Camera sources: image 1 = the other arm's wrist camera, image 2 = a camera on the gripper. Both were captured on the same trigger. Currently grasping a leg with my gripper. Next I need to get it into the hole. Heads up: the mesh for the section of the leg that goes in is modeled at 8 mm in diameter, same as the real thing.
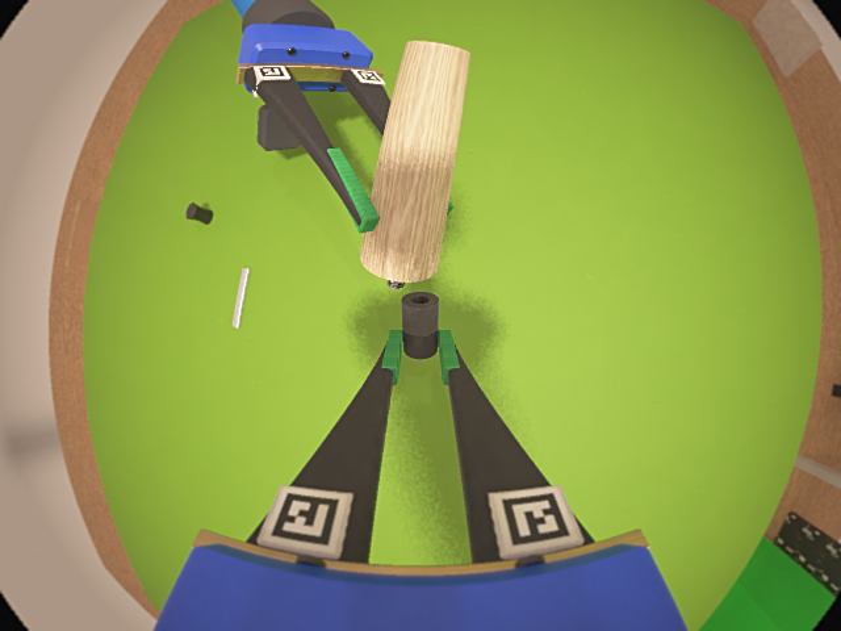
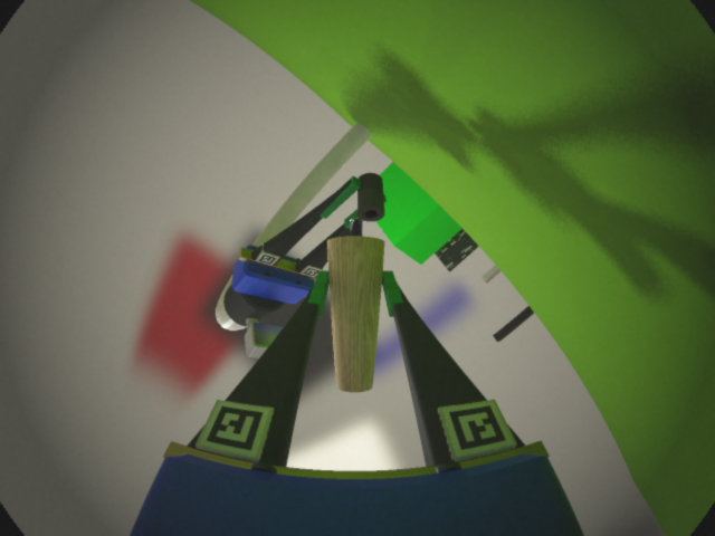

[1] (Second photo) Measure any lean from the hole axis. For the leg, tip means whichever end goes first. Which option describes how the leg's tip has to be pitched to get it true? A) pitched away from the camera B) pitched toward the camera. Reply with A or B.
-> A
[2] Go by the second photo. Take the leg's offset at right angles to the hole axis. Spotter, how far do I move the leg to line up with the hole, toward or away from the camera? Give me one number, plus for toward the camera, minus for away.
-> -6.2 mm
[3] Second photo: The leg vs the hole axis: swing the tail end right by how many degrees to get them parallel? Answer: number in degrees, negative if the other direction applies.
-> +1
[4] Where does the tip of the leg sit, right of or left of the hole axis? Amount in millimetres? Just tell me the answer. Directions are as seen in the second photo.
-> Left, 9.1 mm
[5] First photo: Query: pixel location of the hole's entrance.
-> [420, 299]
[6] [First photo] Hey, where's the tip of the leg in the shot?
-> [395, 284]
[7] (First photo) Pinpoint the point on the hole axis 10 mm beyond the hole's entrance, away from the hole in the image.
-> [419, 279]
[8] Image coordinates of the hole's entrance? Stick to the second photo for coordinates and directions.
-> [371, 214]
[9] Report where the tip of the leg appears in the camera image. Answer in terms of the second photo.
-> [356, 219]
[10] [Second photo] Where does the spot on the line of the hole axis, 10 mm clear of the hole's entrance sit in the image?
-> [371, 227]
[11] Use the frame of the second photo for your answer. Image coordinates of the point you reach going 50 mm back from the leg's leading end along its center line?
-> [355, 304]
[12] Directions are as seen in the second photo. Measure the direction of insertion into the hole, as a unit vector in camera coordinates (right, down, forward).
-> [0.00, -0.92, 0.38]
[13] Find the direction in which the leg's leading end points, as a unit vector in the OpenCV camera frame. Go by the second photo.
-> [0.01, -0.99, 0.10]
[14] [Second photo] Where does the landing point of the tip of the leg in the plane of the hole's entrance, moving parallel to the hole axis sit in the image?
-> [356, 208]
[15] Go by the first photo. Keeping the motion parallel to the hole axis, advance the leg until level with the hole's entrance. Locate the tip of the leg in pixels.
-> [396, 301]
